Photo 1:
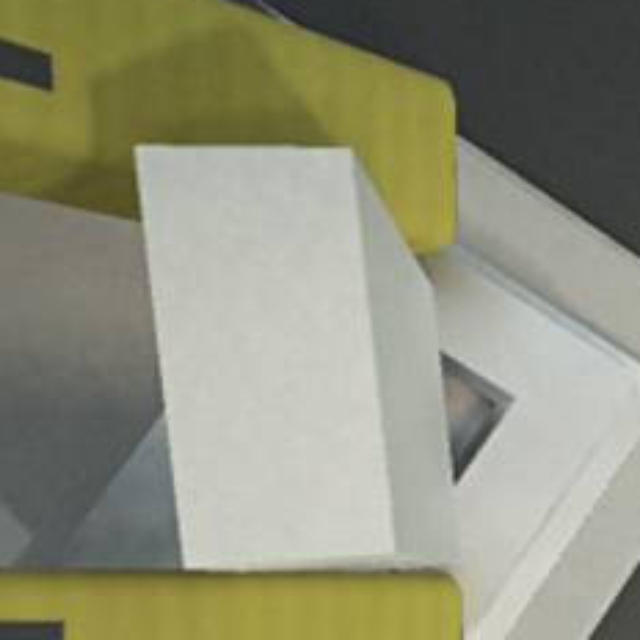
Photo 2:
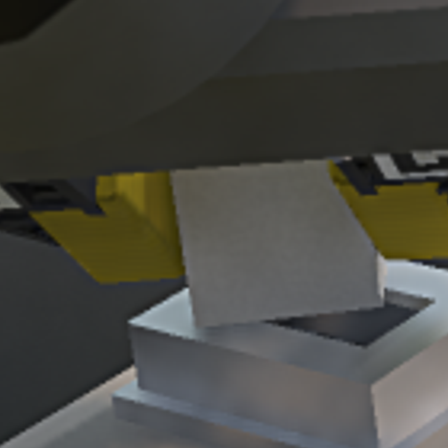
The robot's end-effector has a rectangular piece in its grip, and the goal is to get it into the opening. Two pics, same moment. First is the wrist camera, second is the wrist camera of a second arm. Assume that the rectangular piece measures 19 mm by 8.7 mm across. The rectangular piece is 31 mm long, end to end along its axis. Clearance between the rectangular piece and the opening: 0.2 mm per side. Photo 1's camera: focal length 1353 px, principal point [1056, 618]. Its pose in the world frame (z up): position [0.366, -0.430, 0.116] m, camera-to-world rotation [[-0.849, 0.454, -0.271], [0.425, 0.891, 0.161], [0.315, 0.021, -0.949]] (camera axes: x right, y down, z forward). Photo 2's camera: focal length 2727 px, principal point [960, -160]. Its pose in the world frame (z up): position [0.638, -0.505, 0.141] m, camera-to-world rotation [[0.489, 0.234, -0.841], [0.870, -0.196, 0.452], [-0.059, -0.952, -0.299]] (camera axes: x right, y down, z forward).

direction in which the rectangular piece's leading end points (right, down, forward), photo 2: [0.06, 0.95, 0.30]
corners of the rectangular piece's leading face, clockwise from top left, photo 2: [205, 290], [387, 270], [381, 306], [194, 328]
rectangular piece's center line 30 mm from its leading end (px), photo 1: [273, 358]
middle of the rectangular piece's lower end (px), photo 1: [377, 429]
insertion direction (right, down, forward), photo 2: [0.06, 0.95, 0.30]
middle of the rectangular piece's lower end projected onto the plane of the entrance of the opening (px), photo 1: [377, 429]
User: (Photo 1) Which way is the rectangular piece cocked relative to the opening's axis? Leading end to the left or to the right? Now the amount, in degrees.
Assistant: 0°
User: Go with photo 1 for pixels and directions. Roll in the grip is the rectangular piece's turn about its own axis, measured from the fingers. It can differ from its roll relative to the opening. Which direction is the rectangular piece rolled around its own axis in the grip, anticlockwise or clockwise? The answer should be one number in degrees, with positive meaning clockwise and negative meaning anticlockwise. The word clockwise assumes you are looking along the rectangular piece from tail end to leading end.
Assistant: -5
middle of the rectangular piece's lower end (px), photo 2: [292, 298]
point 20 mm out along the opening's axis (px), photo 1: [284, 452]
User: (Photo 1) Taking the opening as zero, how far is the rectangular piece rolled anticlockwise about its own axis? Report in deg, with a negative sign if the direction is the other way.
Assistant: 38
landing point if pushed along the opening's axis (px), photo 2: [292, 300]
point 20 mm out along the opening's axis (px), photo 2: [298, 128]
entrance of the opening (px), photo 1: [351, 480]
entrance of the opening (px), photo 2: [323, 304]
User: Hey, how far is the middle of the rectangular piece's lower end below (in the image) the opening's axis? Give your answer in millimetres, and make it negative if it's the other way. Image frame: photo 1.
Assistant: -3.5
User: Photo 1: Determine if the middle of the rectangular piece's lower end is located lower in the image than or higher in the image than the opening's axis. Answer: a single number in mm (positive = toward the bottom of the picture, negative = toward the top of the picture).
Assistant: -3.5
